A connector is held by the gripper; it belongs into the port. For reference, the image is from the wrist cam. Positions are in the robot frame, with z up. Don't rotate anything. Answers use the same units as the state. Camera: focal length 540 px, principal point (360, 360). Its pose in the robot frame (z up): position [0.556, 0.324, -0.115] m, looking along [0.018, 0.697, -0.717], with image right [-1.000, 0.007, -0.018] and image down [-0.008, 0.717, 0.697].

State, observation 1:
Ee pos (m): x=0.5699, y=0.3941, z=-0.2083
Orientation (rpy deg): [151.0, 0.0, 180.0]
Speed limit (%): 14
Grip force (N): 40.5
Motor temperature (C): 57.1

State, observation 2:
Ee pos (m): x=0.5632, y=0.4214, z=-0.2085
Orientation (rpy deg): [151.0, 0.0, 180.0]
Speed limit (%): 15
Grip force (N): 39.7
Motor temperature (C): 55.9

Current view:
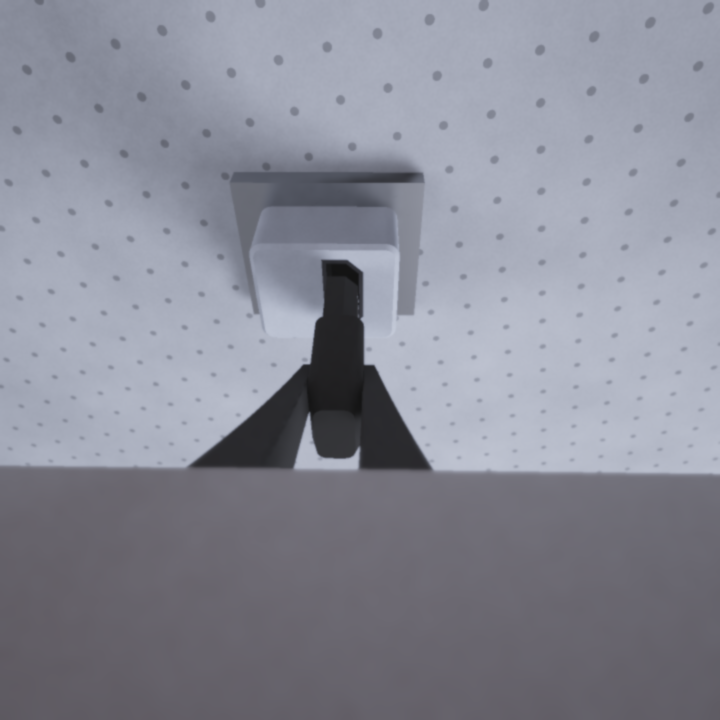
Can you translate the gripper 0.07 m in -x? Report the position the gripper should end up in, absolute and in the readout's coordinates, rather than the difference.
x=0.4932, y=0.4214, z=-0.2085

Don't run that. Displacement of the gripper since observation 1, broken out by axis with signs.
x=-0.0067, y=0.0273, z=-0.0002

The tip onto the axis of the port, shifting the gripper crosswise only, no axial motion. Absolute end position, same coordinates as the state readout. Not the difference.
x=0.5634, y=0.4212, z=-0.2085
